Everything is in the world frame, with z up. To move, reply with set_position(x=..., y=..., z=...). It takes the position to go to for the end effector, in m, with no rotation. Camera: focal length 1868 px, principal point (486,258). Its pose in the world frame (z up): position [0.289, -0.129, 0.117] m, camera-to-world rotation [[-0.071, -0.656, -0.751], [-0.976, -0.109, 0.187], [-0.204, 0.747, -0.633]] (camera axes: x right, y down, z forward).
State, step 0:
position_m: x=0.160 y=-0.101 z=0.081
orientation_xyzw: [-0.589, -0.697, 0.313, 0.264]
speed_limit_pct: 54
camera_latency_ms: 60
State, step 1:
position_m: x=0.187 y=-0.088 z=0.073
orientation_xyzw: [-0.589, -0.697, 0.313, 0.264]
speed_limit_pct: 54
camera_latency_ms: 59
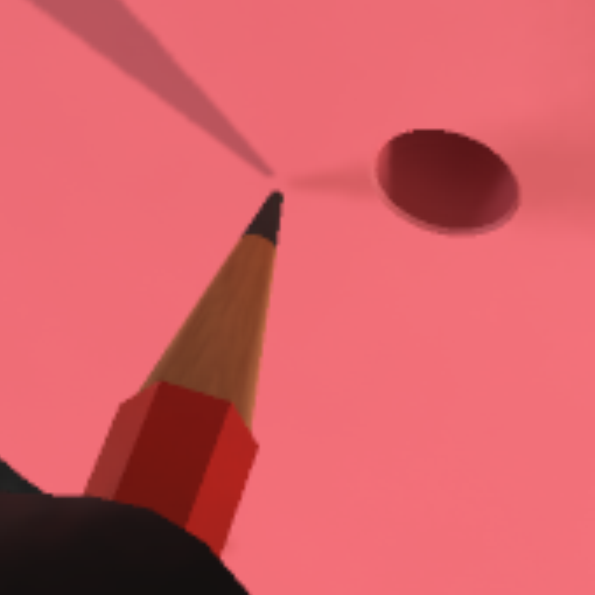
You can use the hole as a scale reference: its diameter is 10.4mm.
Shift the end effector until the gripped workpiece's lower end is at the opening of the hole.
set_position(x=0.189, y=-0.101, z=0.072)
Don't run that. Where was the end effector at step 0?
x=0.160 y=-0.101 z=0.081
